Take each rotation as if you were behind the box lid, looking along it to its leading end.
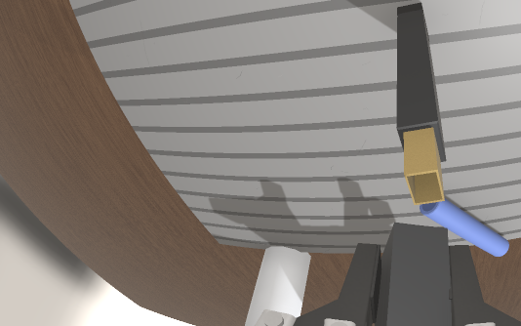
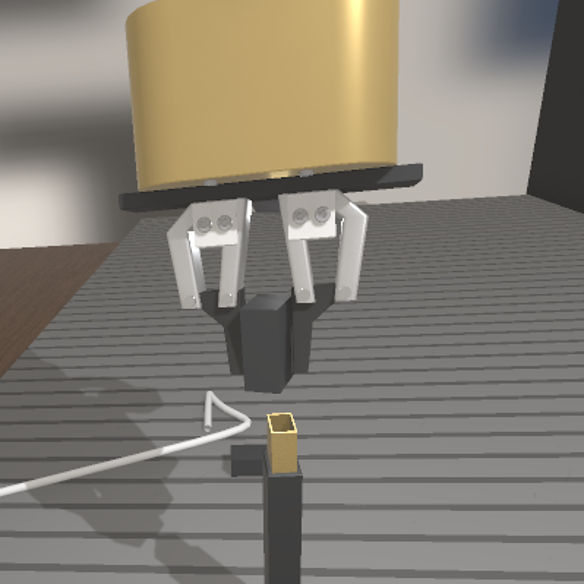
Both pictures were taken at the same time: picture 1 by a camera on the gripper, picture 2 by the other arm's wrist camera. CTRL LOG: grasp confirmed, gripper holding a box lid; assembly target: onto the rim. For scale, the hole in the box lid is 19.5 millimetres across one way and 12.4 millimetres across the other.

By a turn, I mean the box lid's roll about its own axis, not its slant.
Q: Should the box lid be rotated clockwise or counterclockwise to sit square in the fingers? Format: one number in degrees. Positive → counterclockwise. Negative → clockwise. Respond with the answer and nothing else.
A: 12
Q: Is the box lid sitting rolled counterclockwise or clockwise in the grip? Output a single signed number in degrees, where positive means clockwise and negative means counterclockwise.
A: 12
